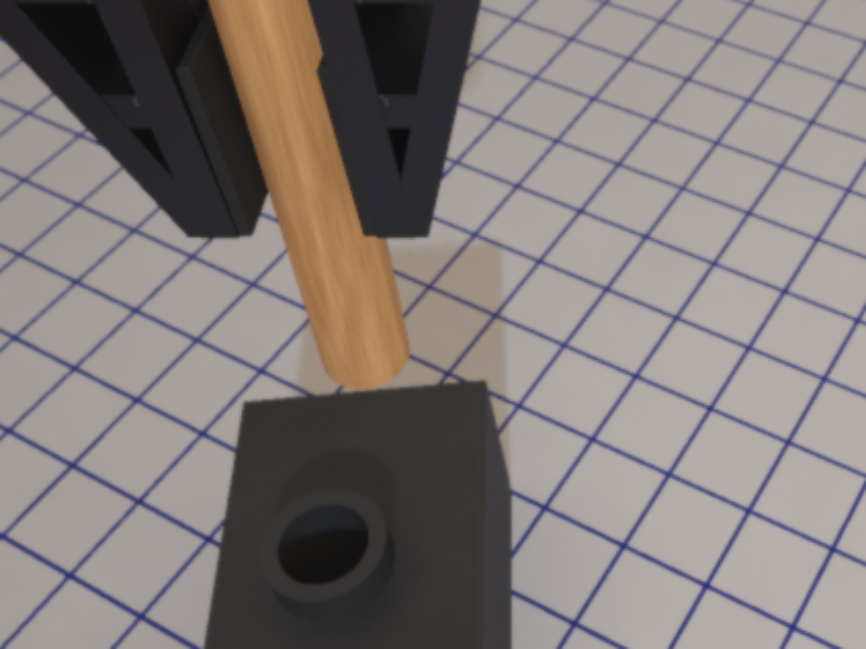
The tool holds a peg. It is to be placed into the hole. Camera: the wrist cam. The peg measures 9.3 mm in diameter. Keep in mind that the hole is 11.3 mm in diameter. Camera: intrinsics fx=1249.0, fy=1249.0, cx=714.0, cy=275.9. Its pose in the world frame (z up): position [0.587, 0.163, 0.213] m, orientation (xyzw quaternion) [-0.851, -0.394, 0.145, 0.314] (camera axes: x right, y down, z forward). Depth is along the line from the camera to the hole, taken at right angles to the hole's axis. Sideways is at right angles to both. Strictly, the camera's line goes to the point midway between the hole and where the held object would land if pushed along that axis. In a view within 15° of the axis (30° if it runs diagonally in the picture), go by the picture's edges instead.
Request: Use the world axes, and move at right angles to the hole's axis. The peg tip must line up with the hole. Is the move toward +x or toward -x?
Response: -x
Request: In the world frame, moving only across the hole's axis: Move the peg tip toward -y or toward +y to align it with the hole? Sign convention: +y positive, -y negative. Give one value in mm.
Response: -12.2
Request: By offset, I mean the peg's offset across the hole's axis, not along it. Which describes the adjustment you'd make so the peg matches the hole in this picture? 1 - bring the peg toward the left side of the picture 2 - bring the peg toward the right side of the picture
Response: 1
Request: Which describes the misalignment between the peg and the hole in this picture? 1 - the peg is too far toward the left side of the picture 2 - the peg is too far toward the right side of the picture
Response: 2
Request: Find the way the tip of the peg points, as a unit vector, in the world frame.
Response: [-0.05, -0.03, -1.00]
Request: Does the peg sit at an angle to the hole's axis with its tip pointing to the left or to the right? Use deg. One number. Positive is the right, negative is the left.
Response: -2
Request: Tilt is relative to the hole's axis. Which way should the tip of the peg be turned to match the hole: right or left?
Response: Right
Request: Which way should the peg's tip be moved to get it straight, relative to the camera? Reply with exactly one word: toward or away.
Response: toward
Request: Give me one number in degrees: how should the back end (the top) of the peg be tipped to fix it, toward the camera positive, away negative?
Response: -2°
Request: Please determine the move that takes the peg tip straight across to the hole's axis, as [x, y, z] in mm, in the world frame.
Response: [-3.1, -12.2, 0.0]
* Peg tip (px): x=366, y=353
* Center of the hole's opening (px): x=323, y=543
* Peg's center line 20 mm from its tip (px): x=334, y=232
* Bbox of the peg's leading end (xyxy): [322, 319, 409, 388]
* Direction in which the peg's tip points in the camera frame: [-0.06, 0.64, 0.77]
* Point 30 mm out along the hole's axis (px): x=257, y=408
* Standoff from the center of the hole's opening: 32.5 mm
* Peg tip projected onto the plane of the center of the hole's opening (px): x=419, y=505
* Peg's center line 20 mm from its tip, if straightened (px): x=322, y=229
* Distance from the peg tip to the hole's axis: 12.6 mm
